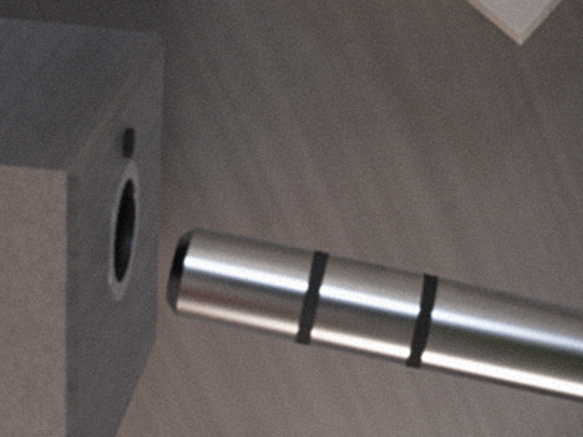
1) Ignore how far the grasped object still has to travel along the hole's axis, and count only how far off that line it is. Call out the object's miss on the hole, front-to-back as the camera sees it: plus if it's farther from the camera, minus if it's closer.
+1.3 mm
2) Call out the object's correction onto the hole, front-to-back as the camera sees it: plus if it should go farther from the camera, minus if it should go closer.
-1.3 mm
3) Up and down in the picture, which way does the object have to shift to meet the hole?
Up
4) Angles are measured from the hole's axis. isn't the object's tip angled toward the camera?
yes
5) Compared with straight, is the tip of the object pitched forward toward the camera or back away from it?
The tip is pitched forward toward the camera.
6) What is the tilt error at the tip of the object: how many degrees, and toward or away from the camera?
4° toward the camera
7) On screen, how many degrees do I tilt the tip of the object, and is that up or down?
7°, down
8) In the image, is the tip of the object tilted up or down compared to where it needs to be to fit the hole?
up
